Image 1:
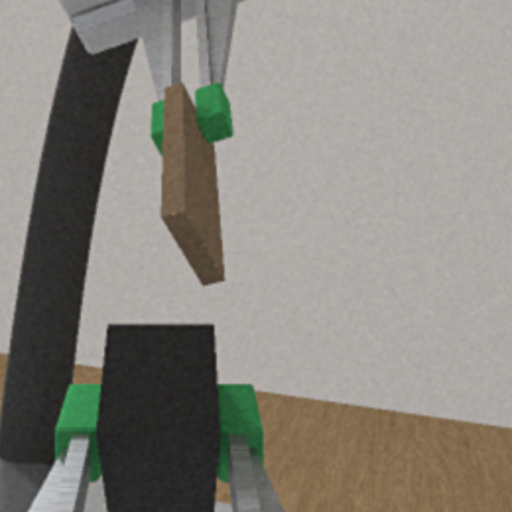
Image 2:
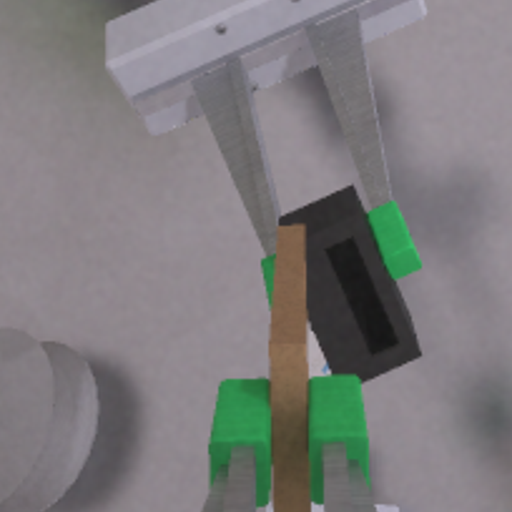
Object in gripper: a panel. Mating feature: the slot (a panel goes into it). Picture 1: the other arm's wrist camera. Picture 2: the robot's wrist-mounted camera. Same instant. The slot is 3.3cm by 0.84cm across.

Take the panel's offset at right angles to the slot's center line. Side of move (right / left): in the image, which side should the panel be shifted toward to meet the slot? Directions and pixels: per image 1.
Left
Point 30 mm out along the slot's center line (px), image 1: (151, 275)
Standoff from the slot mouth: 22.7 mm
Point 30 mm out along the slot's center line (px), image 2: (371, 355)
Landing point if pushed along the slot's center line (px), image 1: (196, 328)
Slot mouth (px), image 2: (361, 297)
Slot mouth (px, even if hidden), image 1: (147, 374)
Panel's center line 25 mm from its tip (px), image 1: (192, 184)
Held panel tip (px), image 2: (292, 286)

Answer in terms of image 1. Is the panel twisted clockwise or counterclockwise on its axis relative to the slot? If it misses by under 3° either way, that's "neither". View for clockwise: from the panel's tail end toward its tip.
Clockwise
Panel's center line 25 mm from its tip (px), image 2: (291, 338)
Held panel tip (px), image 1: (194, 250)

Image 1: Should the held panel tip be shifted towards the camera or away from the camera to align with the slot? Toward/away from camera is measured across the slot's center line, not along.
Away

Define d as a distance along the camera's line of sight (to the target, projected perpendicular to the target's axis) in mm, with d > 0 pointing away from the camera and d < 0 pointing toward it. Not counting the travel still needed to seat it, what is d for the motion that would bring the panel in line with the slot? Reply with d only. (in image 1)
20.5
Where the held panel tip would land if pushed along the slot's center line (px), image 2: (293, 249)
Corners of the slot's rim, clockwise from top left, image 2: (325, 250), (352, 238), (398, 344), (371, 356)
